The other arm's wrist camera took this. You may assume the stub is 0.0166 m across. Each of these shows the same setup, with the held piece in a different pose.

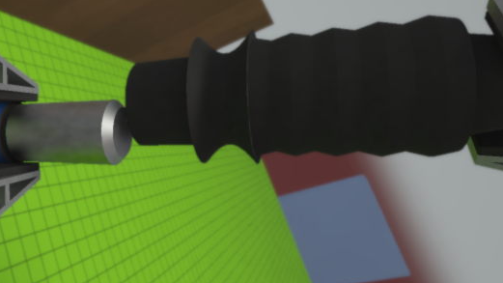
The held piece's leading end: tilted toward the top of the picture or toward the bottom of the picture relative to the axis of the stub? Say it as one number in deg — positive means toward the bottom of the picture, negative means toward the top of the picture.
1
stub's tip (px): (123, 132)

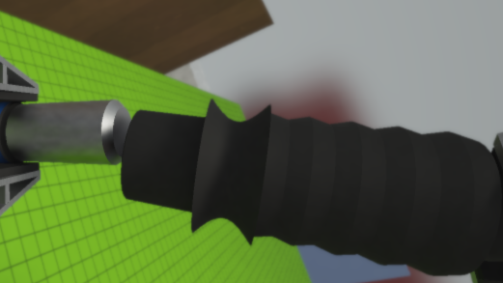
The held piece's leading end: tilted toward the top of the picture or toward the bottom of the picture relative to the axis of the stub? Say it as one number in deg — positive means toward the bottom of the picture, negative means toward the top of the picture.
-8
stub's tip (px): (123, 132)

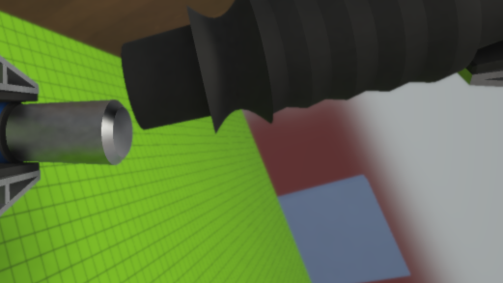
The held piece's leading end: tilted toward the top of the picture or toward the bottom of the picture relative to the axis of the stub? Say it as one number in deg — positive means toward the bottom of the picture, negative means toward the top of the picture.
11
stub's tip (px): (123, 132)

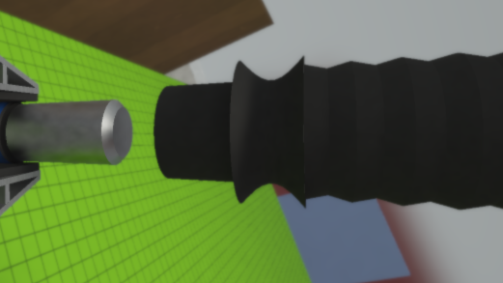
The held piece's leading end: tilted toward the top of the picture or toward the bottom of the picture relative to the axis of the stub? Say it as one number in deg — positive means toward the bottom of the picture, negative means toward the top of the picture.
0
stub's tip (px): (123, 132)

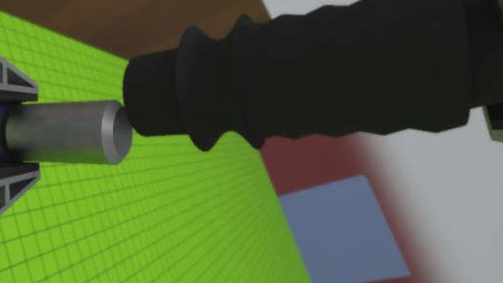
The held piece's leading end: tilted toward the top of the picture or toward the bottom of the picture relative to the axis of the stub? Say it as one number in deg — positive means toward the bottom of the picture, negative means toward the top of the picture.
4
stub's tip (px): (123, 132)

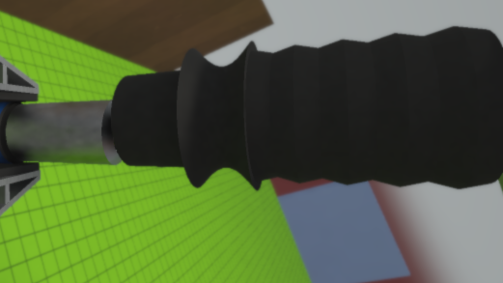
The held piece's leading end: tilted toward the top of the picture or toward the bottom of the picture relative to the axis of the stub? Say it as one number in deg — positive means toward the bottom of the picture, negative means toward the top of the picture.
1
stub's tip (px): (123, 132)

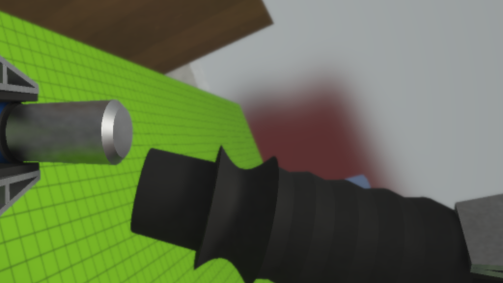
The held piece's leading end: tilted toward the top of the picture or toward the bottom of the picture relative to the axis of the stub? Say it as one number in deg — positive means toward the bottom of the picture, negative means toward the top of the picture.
-11
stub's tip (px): (123, 132)

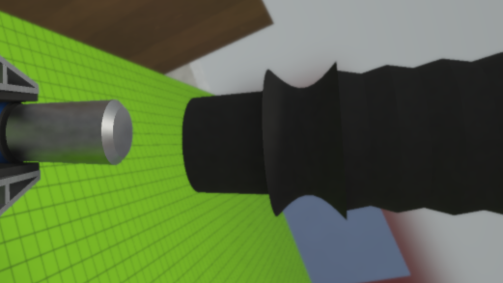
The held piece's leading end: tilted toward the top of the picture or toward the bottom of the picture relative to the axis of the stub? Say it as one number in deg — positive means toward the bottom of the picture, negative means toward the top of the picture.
3
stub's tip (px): (123, 132)
